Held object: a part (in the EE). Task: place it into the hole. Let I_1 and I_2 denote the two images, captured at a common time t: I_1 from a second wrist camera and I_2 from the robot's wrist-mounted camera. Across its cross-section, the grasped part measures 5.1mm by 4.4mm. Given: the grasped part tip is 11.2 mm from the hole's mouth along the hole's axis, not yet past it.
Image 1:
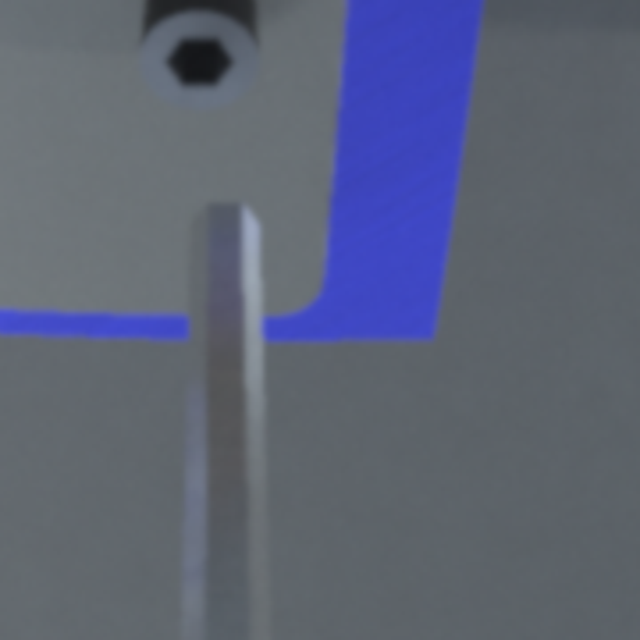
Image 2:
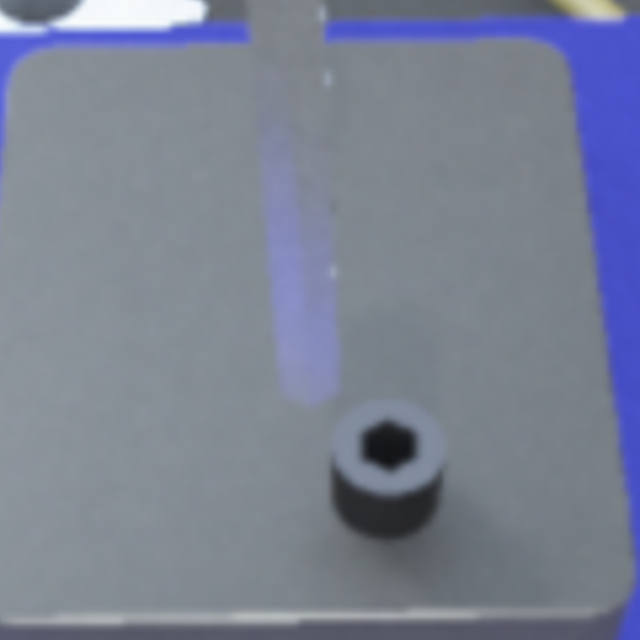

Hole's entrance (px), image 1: [199, 62]
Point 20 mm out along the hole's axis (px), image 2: [400, 284]

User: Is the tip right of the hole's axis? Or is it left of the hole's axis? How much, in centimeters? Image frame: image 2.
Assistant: 0.63 cm left

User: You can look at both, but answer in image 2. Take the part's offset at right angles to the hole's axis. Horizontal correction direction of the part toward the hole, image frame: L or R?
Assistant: R
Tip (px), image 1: [224, 221]

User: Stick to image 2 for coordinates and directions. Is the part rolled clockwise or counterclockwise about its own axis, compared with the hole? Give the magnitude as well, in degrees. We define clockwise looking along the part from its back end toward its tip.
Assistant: 0 degrees

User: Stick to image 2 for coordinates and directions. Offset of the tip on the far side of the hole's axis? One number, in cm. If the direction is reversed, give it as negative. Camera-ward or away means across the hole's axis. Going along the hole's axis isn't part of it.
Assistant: -0.25

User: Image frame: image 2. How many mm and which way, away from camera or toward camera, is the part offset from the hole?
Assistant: 2.5 mm toward the camera.
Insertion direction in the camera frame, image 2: [0.02, 0.51, 0.86]
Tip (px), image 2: [310, 383]
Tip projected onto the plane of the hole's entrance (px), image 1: [224, 128]

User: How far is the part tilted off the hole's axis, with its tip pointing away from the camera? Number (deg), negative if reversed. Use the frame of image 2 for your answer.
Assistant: 0
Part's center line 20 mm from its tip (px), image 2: [298, 199]
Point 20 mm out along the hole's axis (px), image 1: [196, 234]

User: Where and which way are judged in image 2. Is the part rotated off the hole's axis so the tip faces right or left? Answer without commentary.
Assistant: Right

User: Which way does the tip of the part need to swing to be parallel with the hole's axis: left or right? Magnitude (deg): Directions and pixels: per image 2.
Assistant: 2 degrees left
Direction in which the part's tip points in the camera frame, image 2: [0.06, 0.51, 0.86]
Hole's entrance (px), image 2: [388, 445]
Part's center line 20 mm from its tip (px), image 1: [225, 434]
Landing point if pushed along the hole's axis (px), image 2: [309, 467]
